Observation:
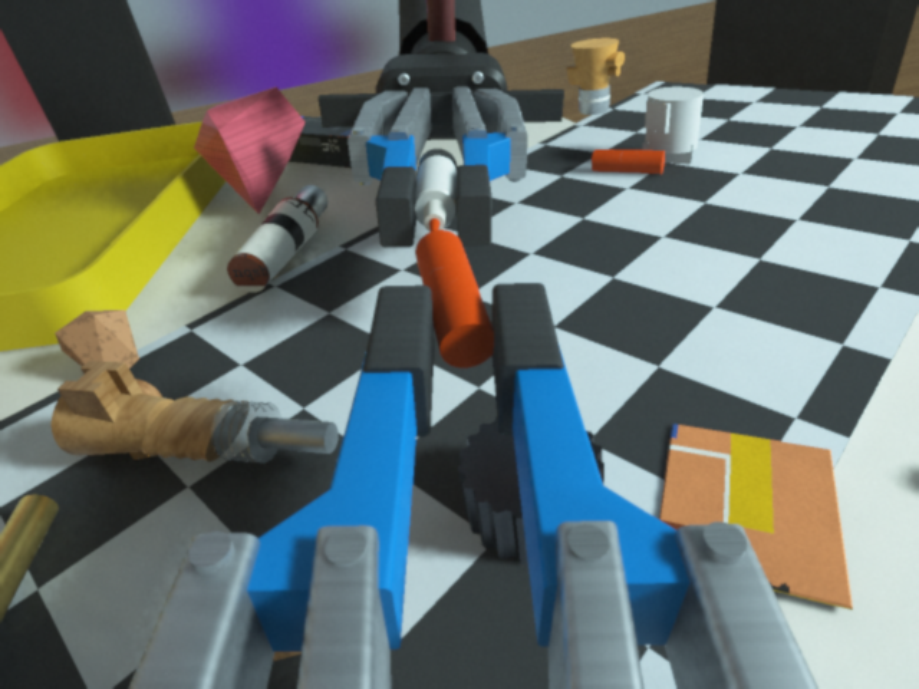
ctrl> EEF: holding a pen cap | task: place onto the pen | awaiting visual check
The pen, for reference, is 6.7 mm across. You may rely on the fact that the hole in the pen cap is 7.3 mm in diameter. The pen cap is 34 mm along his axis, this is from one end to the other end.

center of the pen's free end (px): [433, 233]
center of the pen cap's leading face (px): [438, 250]
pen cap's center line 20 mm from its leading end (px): [454, 301]
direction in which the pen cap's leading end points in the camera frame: [-0.19, -0.65, 0.73]
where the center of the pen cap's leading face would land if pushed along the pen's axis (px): [440, 198]

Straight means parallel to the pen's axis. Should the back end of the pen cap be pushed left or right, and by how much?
Left, 11°

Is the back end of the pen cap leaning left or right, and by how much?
Right, 11°

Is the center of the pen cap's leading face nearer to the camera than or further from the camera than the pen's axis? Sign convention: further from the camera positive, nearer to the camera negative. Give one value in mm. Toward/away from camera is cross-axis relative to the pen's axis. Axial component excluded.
-10

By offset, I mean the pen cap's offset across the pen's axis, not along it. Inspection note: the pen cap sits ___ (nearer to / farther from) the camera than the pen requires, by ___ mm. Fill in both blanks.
Nearer to, 10 mm

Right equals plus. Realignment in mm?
-1 mm

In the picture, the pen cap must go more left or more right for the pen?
More left

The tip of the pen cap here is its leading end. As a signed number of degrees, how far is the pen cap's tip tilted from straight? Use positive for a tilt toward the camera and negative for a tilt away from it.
+4°

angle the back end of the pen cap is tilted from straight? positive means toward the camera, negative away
-4°
